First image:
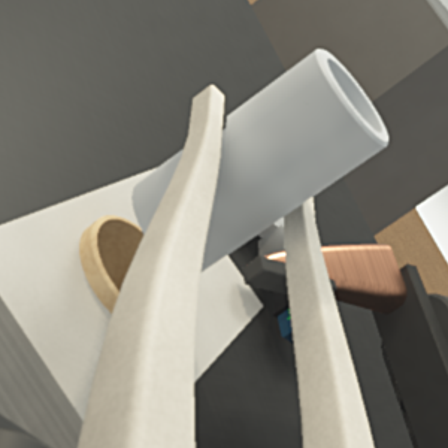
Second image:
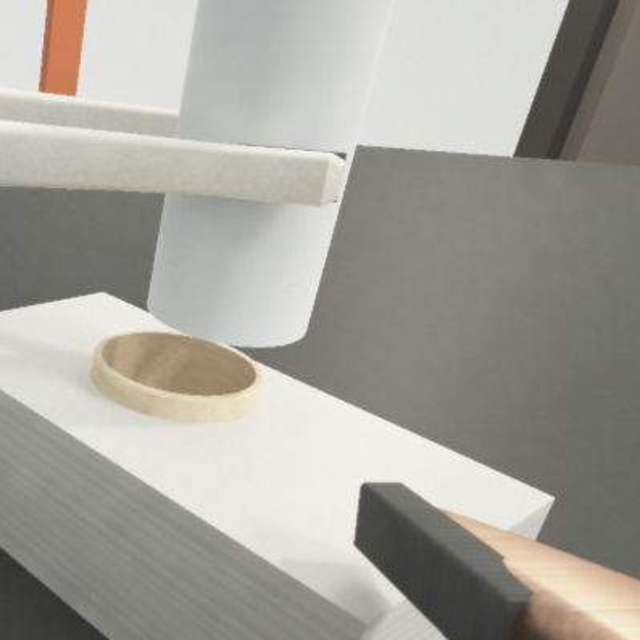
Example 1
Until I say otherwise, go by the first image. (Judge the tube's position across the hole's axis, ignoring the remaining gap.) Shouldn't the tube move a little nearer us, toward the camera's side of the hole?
Yes
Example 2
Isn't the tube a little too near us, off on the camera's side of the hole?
No
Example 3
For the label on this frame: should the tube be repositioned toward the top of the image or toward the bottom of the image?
Bottom
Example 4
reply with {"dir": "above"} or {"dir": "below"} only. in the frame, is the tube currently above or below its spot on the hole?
{"dir": "above"}
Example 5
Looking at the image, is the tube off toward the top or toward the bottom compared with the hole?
It's off toward the top of the image.
